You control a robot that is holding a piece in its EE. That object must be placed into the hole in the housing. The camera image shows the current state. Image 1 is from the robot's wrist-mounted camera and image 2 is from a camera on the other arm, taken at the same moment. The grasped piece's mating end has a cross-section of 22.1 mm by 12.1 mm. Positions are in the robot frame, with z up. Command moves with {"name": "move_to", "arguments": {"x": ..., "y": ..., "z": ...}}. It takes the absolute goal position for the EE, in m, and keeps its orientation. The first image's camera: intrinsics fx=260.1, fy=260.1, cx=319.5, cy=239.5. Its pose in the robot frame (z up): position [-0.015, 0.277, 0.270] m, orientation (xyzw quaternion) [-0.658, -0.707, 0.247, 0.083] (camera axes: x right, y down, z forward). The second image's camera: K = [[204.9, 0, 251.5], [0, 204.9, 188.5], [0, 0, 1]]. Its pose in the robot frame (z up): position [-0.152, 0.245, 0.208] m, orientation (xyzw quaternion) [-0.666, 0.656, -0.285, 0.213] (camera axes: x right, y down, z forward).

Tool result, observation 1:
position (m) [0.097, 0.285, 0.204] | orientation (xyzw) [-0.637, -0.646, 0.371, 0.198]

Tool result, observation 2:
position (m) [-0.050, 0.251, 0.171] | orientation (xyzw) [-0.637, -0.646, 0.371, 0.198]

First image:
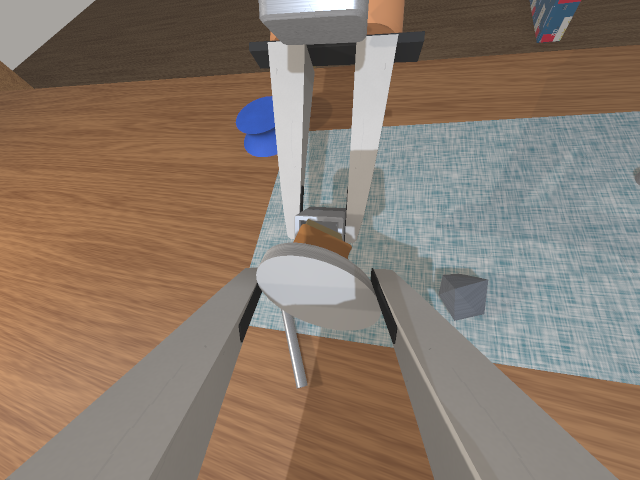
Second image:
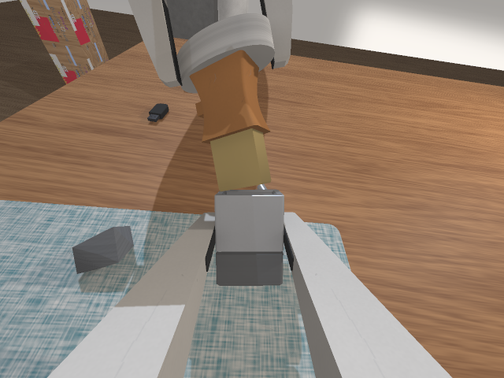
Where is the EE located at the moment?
[-0.050, 0.251, 0.171]
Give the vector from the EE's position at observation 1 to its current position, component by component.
[-0.147, -0.034, -0.033]
